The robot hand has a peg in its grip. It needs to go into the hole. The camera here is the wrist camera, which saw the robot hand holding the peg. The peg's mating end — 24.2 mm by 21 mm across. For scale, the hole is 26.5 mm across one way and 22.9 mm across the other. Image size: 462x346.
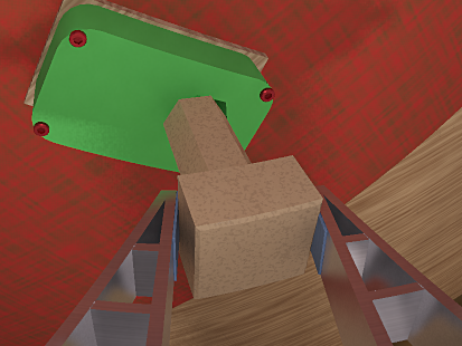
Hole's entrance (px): (199, 120)
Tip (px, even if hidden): (193, 118)
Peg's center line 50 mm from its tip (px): (234, 207)
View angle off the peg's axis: 38°
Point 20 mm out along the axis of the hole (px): (212, 151)
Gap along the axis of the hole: 7.9 mm
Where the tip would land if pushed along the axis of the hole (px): (189, 106)
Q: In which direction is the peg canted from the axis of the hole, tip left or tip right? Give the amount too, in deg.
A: Left, 1°
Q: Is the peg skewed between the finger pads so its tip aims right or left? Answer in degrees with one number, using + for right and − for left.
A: -15
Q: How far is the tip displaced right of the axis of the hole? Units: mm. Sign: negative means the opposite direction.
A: -1.7
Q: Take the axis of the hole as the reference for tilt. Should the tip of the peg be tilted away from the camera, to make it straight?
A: No
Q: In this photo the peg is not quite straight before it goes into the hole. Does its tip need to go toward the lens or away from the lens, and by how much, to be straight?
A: Toward the lens, 2°
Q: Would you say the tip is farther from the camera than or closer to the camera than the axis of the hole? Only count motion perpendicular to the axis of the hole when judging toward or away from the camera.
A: Closer
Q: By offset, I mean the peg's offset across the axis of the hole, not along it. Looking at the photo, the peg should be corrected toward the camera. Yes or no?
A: No
